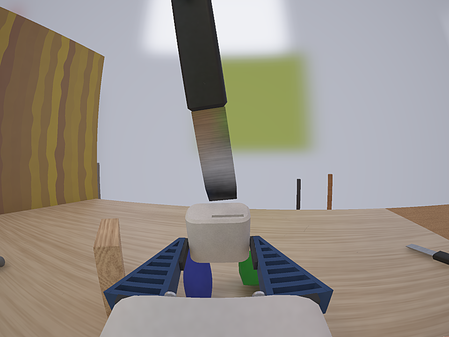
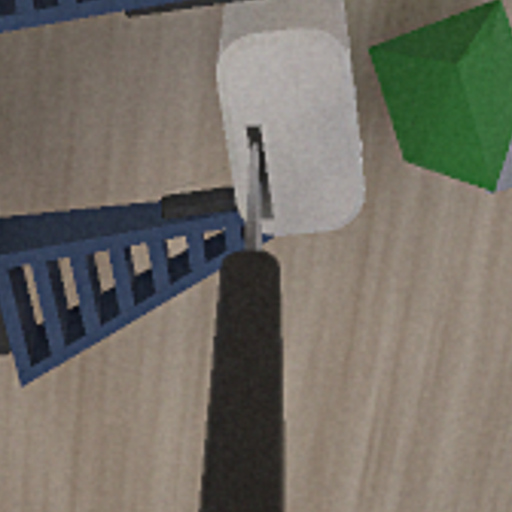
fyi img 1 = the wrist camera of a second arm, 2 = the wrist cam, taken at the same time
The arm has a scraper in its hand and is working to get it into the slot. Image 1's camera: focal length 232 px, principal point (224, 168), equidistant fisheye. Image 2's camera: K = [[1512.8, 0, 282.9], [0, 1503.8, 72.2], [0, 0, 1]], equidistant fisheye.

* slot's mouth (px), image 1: (227, 216)
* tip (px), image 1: (223, 199)
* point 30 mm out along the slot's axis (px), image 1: (226, 168)
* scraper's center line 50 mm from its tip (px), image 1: (208, 111)
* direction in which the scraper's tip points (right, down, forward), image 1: [0.15, 0.94, 0.31]
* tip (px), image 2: (256, 189)
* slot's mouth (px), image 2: (260, 173)
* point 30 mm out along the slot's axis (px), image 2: (256, 255)
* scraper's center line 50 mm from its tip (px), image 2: (252, 309)
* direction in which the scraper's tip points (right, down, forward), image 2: [0.00, -0.26, 0.97]
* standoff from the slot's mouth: 10.9 mm
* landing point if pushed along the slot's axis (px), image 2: (258, 161)
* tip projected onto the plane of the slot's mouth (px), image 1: (223, 216)
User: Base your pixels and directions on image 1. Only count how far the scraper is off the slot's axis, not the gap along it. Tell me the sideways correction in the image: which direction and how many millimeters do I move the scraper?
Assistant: Right, 2.3 mm
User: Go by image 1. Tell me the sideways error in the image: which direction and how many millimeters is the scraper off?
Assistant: Left, 2.3 mm
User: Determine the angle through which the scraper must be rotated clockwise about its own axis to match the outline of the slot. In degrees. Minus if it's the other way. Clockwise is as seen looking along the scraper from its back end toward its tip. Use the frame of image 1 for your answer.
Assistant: -6
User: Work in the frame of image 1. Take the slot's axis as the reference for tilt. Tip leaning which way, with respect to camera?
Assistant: Toward the camera.
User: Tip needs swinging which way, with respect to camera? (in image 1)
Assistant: Away from the camera.
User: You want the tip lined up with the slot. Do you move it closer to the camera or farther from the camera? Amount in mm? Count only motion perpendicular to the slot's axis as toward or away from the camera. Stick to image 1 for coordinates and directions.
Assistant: 0.0 mm
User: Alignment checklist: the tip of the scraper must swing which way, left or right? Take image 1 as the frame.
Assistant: left
